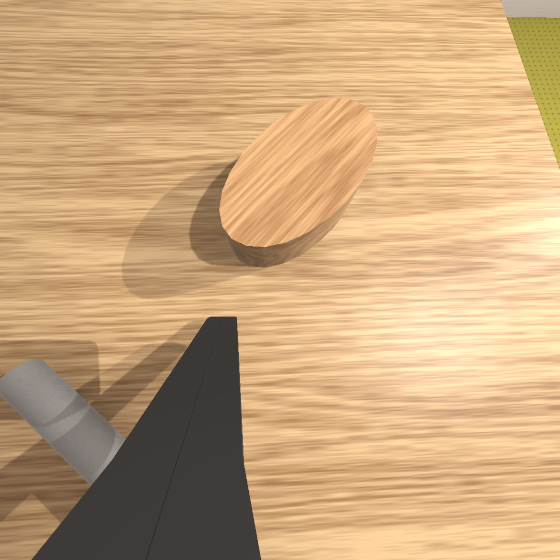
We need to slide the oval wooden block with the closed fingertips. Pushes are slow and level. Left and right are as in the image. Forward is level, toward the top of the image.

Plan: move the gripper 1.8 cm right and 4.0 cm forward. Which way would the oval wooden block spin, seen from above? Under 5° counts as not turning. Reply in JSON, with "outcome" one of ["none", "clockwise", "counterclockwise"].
{"outcome": "none"}

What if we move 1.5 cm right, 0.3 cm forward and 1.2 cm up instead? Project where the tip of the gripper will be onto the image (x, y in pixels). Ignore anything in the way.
[256, 310]

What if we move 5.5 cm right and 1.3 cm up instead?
[352, 317]

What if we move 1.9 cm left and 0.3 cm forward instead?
[182, 313]

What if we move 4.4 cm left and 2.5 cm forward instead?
[132, 267]
